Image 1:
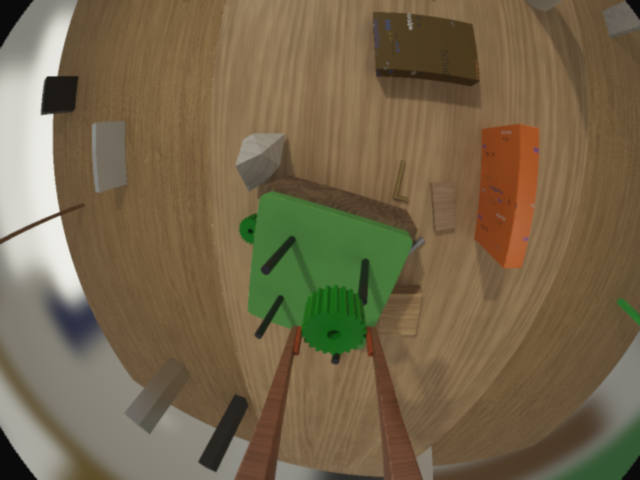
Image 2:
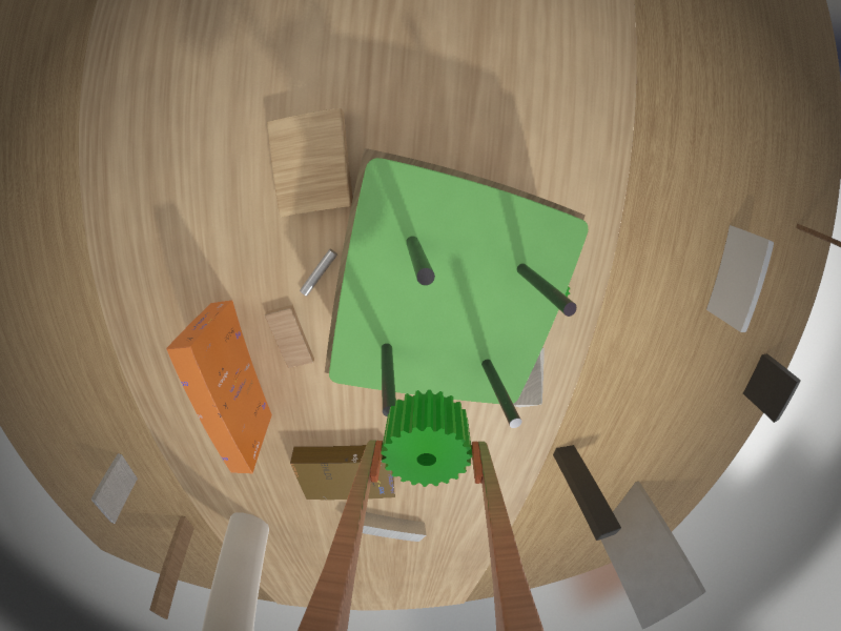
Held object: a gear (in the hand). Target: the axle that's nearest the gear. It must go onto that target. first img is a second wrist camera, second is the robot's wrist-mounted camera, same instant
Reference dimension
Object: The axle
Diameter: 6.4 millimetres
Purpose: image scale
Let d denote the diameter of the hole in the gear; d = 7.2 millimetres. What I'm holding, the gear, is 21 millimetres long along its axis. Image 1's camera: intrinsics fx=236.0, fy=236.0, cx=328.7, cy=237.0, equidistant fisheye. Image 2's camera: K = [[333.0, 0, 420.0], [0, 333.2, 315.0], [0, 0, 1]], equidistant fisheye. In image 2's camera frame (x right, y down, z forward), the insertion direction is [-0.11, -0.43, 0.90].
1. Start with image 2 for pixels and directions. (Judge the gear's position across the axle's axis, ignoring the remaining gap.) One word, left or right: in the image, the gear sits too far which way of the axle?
right

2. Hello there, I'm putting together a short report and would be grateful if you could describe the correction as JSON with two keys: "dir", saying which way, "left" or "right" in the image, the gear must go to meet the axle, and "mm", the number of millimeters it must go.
{"dir": "left", "mm": 15}

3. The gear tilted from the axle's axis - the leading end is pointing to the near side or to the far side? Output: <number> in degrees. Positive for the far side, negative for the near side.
3

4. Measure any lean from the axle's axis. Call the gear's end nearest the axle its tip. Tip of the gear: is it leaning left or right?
Right.

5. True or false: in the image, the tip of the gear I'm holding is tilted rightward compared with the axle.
True
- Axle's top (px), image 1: (362, 301)
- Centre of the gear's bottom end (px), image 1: (334, 308)
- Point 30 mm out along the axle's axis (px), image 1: (358, 336)
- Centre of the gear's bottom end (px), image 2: (427, 421)
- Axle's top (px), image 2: (389, 411)
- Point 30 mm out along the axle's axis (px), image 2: (392, 465)
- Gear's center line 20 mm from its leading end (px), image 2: (426, 457)
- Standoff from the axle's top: 8 mm
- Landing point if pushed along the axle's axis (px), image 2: (425, 408)
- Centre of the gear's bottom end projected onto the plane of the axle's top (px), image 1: (336, 299)

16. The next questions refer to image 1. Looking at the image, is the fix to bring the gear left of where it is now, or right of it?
The fix is to bring it right.

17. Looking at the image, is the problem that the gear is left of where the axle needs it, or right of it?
It's left of it.
